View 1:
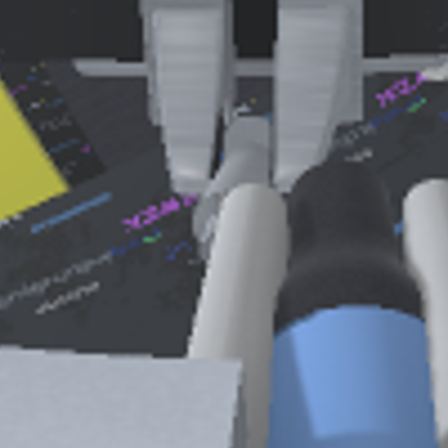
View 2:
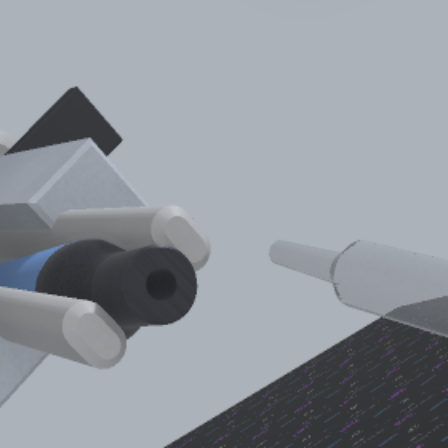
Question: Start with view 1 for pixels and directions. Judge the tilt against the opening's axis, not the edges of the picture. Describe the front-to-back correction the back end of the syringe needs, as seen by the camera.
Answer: Leaning toward the camera
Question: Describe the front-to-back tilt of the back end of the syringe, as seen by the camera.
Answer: Leaning away from the camera
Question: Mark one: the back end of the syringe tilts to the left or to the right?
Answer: right
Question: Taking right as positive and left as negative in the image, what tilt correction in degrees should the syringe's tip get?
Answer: 2°
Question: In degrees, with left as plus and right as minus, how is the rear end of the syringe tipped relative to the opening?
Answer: -2°
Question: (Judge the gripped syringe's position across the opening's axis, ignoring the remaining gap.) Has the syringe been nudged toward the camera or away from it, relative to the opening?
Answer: Away from it
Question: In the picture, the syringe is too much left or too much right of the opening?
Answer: Too much left
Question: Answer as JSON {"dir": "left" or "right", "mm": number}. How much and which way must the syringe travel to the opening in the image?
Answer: {"dir": "right", "mm": 14.3}
